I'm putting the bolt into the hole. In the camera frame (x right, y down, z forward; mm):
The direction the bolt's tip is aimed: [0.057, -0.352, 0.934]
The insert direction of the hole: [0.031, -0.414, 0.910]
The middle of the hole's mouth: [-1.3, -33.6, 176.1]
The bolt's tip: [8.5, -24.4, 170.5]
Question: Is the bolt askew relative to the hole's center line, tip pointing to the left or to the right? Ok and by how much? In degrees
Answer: Right, 1°

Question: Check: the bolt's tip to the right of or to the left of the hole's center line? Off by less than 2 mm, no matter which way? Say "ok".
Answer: Right

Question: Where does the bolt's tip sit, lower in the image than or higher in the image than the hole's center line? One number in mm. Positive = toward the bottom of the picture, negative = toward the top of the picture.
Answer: 6.0

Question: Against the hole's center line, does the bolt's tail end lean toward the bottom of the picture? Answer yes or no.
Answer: No
